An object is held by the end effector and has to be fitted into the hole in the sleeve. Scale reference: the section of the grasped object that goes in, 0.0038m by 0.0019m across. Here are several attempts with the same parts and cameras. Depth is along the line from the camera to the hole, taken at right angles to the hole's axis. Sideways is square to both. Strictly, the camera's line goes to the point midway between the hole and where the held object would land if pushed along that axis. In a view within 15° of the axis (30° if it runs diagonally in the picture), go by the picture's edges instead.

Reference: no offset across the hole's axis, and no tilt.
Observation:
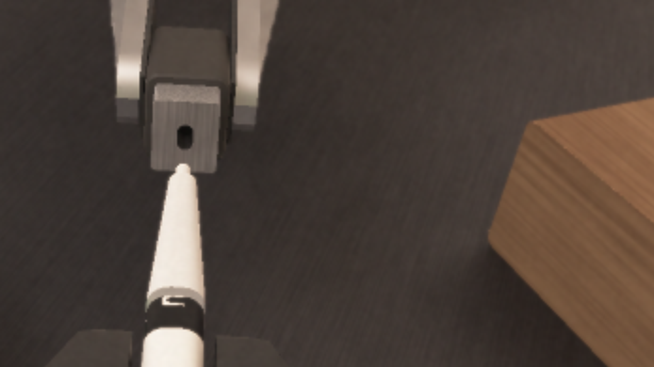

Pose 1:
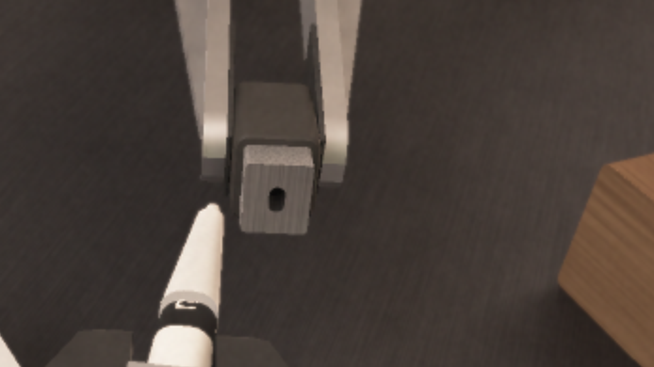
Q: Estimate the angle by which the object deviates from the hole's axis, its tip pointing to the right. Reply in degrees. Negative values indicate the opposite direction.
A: 4

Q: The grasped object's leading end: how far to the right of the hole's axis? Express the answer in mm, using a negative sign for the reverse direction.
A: -9
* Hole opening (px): [276, 199]
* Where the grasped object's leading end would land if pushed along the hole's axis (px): [212, 199]

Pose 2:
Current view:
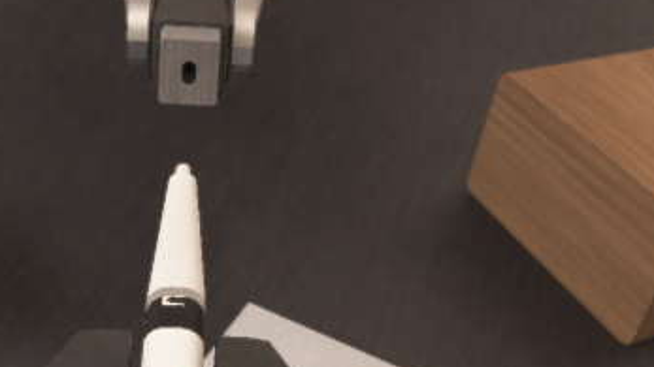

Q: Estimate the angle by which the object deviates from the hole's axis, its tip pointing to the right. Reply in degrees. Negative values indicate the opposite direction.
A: 0

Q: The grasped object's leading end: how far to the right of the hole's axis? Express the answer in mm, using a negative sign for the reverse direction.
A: 0
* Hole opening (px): [188, 72]
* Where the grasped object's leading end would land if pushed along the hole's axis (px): [188, 73]

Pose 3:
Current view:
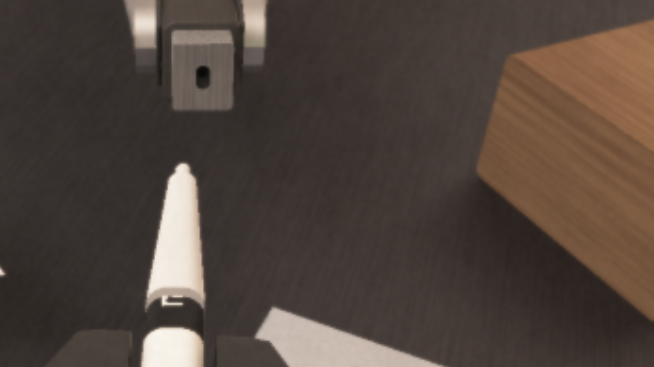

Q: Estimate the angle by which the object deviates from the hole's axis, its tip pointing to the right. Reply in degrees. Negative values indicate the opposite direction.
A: 4

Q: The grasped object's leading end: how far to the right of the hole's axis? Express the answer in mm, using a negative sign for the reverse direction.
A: -4
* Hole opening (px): [202, 77]
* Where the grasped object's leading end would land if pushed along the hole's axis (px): [177, 86]

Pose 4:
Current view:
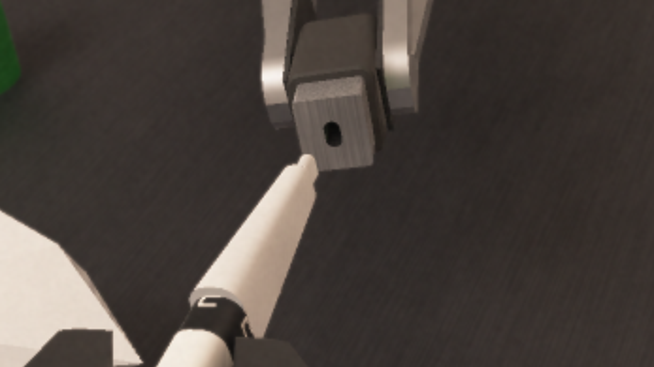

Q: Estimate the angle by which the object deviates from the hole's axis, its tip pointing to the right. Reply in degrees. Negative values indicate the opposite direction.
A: 11

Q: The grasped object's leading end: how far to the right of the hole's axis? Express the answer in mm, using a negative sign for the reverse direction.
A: -2
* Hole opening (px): [332, 134]
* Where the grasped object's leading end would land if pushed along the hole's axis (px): [316, 129]

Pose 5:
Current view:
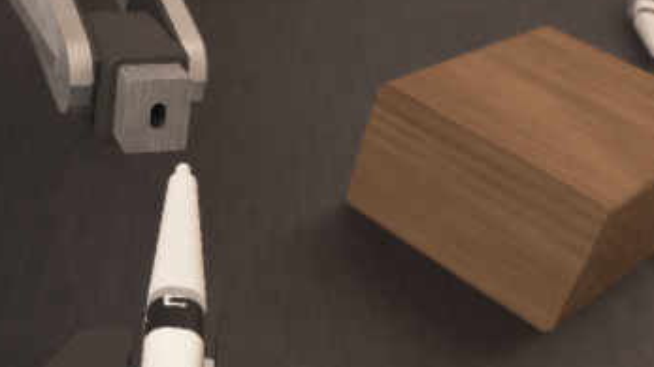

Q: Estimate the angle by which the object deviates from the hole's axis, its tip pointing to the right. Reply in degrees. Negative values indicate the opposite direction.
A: 18

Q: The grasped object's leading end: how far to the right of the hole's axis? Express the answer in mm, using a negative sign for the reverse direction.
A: -2
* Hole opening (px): [158, 116]
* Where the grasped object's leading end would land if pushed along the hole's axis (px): [155, 135]

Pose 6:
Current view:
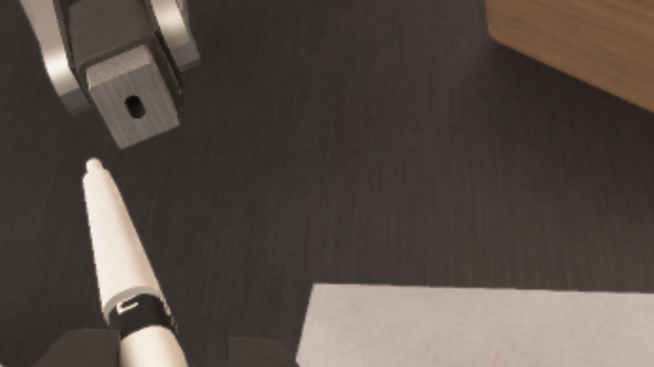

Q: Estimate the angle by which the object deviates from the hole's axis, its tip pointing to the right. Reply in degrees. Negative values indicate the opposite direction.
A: -4

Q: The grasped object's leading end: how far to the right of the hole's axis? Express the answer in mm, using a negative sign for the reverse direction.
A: -7
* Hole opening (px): [135, 107]
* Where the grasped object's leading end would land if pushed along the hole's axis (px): [88, 124]

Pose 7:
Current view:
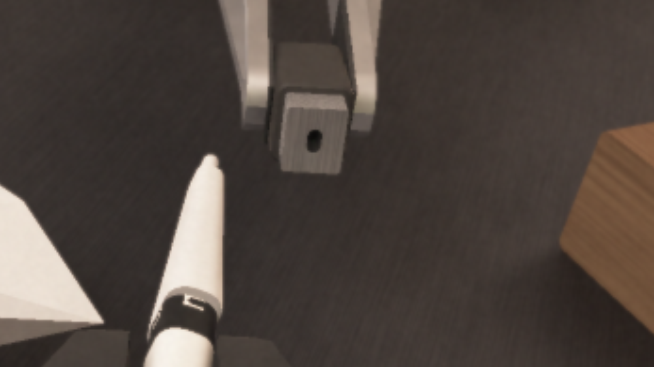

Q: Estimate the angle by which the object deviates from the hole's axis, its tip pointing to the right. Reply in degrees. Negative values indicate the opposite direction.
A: 5

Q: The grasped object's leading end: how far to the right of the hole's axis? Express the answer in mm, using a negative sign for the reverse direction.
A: -16
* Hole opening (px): [314, 141]
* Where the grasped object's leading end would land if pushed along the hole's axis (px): [209, 92]
